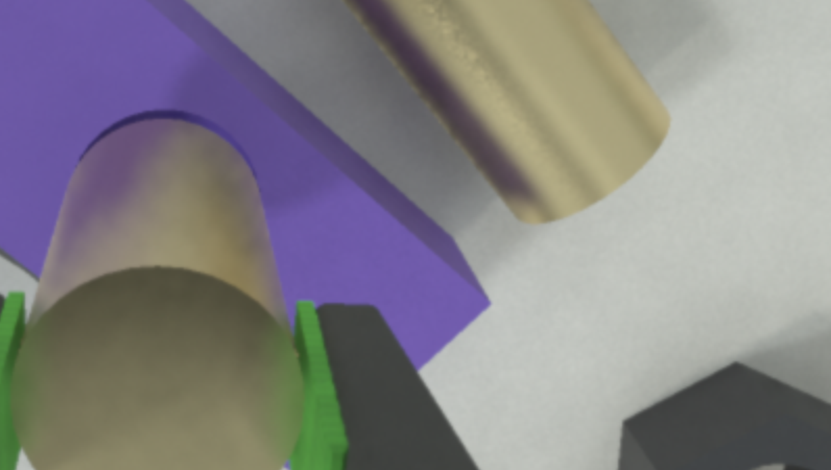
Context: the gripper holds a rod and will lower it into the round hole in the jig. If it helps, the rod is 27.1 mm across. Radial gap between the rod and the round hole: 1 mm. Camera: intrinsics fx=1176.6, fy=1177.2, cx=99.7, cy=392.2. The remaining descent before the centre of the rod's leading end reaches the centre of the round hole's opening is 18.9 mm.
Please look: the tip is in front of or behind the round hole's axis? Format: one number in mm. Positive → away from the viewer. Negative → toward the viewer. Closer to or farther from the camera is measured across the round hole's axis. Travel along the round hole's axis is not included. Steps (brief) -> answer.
Tip at (162, 218), round hole at (163, 204)
Gap along the axis ≈ 18.9 mm
Pushed straight in, it lands at (163, 176)
Its miss has a component of 28.4 px toward the viewer
Scale that way ≈ 6.39 px/mm
Offset = 28.4 / 6.39 = 4.4 mm
=> -4.4
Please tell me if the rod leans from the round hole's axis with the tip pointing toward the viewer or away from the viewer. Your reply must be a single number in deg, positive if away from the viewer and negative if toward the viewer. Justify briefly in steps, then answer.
Tip at (162, 218)
50 mm back along its center line: (157, 371)
If it were straight, that would be at (155, 389)
The difference has a component of 17.2 px toward the viewer
At about 9.07 px/mm, that's 17.2 / 9.07 = 1.9 mm
Its back end leans asin(1.9 / 50) = 2° that way, so its tip points away from the viewer
=> +2
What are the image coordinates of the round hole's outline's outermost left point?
(68, 202)
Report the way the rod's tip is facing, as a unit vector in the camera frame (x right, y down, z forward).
[0.06, -0.43, 0.90]
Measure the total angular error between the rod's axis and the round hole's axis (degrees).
2
